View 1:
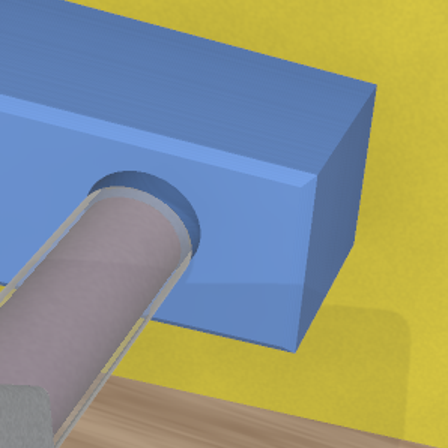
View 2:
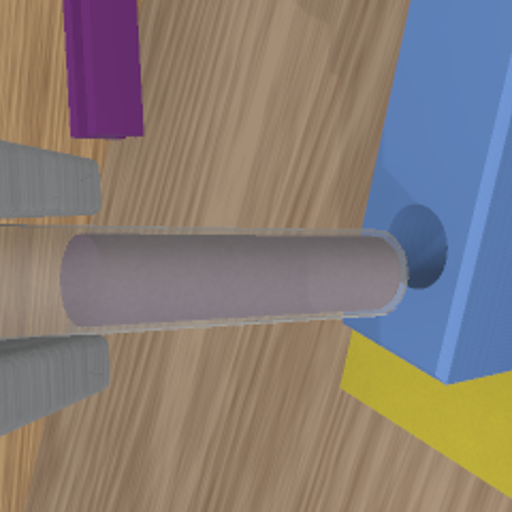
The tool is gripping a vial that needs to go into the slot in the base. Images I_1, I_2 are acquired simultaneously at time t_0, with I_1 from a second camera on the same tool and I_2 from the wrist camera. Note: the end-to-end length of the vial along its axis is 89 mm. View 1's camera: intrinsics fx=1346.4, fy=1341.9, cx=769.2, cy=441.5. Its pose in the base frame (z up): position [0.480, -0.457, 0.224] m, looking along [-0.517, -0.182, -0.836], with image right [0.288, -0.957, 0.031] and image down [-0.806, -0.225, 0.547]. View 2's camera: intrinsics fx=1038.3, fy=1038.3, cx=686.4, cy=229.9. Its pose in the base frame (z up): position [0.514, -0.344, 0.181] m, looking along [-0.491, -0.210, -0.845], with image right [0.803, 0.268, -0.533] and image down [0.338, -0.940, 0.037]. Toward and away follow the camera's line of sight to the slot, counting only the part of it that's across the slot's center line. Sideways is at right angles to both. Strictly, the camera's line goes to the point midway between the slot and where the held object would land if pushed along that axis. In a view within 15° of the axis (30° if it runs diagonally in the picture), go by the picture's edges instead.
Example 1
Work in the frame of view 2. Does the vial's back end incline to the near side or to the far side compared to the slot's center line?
Far side

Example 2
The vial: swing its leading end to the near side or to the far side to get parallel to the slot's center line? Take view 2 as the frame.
Far side

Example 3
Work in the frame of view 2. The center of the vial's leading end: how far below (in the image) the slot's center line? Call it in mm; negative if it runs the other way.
4

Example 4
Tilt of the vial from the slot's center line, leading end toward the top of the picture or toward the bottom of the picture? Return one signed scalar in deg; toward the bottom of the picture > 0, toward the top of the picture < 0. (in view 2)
3.1

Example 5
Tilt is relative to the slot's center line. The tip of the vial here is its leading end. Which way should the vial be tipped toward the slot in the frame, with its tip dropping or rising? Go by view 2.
rising

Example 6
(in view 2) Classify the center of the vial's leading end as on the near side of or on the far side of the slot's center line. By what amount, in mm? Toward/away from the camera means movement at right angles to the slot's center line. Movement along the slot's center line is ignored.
3 mm to the near side

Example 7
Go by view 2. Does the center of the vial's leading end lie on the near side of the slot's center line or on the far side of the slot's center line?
Near side

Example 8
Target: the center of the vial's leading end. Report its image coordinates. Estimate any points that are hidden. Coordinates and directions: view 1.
(137, 233)

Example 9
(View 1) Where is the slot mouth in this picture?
(142, 223)

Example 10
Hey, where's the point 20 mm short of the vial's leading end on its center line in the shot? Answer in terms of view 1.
(73, 313)

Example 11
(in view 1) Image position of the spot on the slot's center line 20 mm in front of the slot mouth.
(86, 287)

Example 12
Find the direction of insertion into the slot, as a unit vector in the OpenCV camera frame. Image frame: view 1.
[-0.03, -0.55, 0.84]

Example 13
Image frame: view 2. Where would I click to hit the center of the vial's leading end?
(383, 272)

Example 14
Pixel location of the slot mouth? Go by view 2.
(416, 246)

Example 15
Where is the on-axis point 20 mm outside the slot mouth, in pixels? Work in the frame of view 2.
(326, 252)

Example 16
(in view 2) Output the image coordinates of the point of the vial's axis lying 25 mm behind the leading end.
(248, 276)

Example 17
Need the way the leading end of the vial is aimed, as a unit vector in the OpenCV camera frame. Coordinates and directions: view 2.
[0.59, 0.01, 0.80]

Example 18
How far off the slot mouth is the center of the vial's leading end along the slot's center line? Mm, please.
11 mm

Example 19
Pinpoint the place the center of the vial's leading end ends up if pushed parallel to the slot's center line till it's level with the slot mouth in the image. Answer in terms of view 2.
(428, 268)

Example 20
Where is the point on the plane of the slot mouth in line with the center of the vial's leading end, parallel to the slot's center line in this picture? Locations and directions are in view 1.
(164, 201)

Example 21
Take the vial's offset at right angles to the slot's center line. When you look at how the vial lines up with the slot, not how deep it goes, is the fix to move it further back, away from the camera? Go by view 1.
Yes

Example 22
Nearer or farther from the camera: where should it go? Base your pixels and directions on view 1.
farther
